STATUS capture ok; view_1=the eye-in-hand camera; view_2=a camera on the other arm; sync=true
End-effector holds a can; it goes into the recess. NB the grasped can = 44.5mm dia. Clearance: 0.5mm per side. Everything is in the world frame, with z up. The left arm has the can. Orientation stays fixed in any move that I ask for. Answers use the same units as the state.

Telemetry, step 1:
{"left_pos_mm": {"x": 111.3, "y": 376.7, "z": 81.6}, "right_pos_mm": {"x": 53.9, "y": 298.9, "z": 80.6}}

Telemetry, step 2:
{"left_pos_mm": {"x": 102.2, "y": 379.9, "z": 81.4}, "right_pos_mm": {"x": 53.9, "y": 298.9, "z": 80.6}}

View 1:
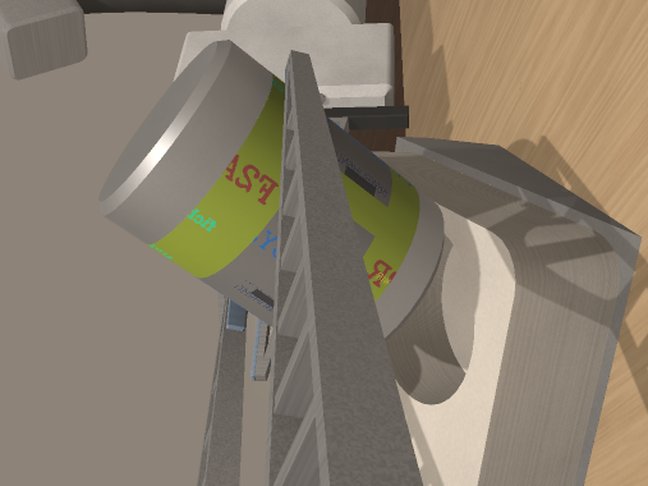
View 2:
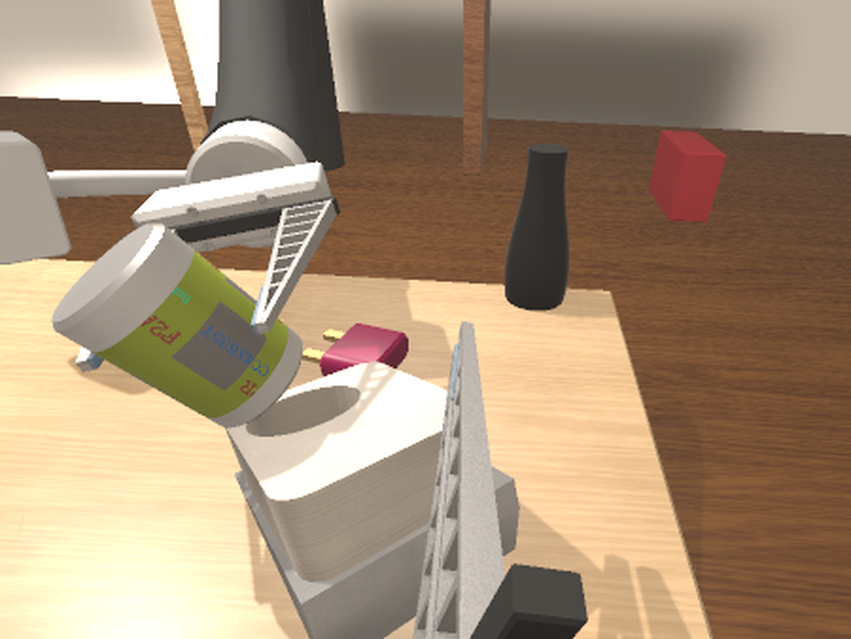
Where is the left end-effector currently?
{"x": 102.2, "y": 379.9, "z": 81.4}
